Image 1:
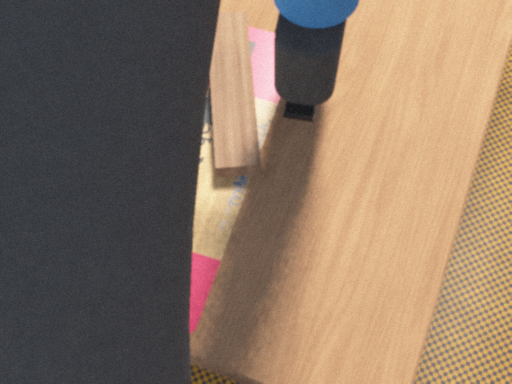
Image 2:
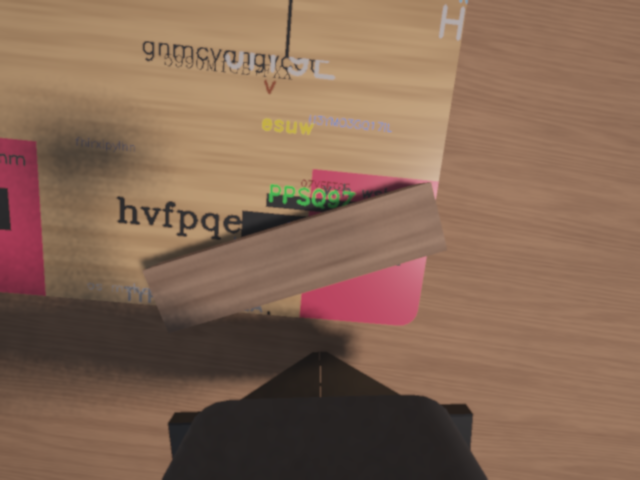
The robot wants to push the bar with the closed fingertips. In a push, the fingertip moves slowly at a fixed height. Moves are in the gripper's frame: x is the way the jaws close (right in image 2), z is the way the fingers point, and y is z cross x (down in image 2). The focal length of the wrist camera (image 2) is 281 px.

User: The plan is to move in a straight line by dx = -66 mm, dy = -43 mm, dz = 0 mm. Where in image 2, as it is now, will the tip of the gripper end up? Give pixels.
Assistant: [184, 283]

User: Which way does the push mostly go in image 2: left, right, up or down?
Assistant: left

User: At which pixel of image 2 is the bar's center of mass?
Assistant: [296, 256]

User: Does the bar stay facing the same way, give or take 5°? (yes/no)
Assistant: no

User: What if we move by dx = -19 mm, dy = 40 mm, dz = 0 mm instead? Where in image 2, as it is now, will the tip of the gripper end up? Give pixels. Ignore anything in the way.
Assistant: [287, 427]

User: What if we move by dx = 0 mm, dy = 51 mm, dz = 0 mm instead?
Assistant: [321, 444]

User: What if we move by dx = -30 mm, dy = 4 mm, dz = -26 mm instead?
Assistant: [250, 404]

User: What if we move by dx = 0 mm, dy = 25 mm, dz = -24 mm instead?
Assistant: [321, 441]
